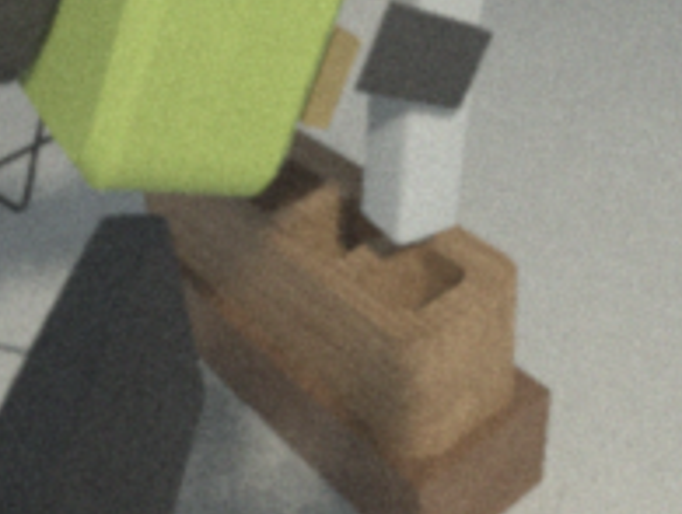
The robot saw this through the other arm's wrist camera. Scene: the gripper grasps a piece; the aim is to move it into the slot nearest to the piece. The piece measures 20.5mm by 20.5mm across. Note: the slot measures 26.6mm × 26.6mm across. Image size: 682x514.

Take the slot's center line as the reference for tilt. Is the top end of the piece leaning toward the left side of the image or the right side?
Right side
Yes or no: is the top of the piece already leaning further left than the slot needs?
no
